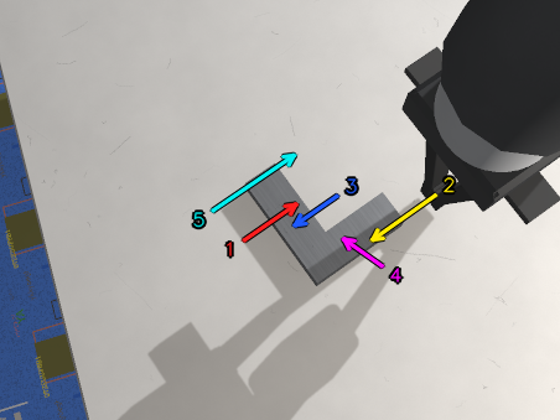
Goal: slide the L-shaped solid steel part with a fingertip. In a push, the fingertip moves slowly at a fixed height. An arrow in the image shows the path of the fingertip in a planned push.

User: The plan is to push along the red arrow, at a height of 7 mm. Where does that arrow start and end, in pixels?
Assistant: From (244, 240) to (295, 204)

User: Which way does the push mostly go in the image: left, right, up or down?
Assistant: right

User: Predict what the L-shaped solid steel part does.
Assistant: It slides, and turns clockwise by about 20° (seen from above).
